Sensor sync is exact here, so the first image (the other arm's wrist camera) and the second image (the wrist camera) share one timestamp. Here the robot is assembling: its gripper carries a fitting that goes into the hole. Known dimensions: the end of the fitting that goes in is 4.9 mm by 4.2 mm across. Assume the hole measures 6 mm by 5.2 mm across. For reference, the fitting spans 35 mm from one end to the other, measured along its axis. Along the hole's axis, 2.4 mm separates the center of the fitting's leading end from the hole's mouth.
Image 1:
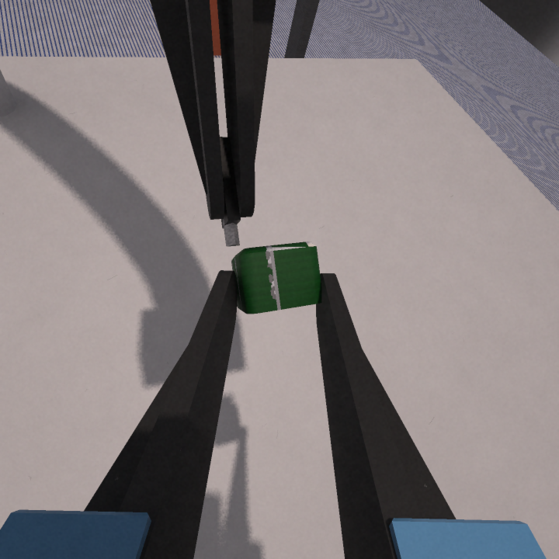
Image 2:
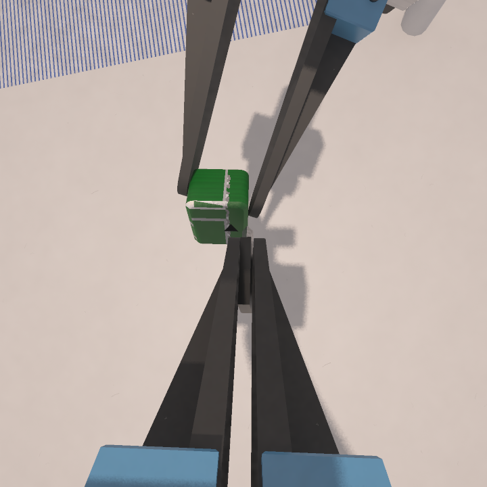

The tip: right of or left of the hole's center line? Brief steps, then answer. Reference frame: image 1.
Tip at (233, 245), hole at (254, 251)
Gap along the axis ≈ 2.4 mm
Pushed straight in, it lands at (234, 252)
Its miss has a component of 19.5 px left
Scale that way ≈ 2.87 px/mm
Offset = 19.5 / 2.87 = 6.8 mm
Answer: Left
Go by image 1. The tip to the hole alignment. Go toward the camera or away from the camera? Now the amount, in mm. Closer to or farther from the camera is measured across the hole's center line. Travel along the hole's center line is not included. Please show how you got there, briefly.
Image 1: tip at (233, 245), hole at (254, 251)
Image 2: tip at (247, 229), hole at (231, 228)
Let g be the gap along the axis, d the offset away from image 1's camera, and s the offset to the right in image 1
s ≈ -6.8 mm
In image 1 it looks 2.8 mm out along the axis: 1.0 g - 0.08 d = 2.8
In image 2 it looks -0.3 mm out along the axis: 0.82 g + 0.57 d - 0.05 s = -0.3
Solving: g = 2.4 mm, d = -4.6 mm
Answer: Away, 4.6 mm
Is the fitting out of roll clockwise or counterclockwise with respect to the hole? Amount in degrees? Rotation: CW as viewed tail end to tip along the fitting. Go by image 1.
Hard to tell from this view: probably between 7° clockwise and 26° counterclockwise. A closer look or another angle would help.
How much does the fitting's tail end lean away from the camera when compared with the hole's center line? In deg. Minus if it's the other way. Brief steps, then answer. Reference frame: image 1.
Tip at (233, 245)
30 mm back along its center line: (222, 159)
If it were straight, that would be at (222, 157)
The difference has a component of 1.6 px away from the camera
At about 1.16 px/mm, that's 1.6 / 1.16 = 1.4 mm
Its tail end leans asin(1.4 / 30) = 3° that way, so its tip points toward the camera
Answer: 3
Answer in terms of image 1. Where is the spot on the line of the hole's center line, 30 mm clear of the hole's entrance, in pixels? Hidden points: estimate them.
(243, 167)
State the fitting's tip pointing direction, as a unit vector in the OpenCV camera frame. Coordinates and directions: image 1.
[0.13, 0.99, -0.02]
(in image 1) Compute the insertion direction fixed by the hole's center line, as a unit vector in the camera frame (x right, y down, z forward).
[0.13, 0.99, 0.02]
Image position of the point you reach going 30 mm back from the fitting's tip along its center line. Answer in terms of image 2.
(245, 295)
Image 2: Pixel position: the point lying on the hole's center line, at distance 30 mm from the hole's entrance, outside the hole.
(227, 291)
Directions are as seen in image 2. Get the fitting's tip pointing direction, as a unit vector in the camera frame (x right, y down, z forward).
[0.03, -0.87, 0.49]
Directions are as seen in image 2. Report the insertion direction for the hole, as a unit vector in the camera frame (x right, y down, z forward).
[0.03, -0.85, 0.53]
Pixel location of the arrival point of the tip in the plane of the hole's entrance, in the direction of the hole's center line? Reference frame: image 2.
(247, 224)
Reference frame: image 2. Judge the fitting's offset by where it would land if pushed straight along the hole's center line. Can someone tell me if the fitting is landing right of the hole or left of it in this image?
It's landing right of it.
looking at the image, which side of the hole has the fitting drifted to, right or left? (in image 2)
right
